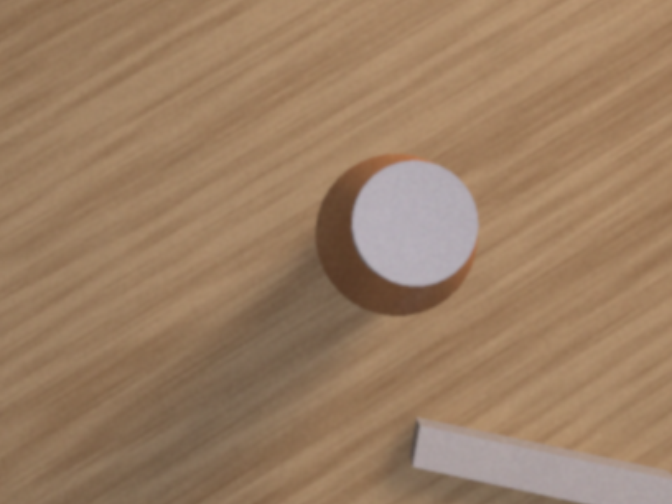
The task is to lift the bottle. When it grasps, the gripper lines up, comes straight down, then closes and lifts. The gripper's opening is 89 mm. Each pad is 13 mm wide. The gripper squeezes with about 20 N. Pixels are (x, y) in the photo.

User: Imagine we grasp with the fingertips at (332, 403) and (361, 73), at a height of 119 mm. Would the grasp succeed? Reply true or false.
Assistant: false
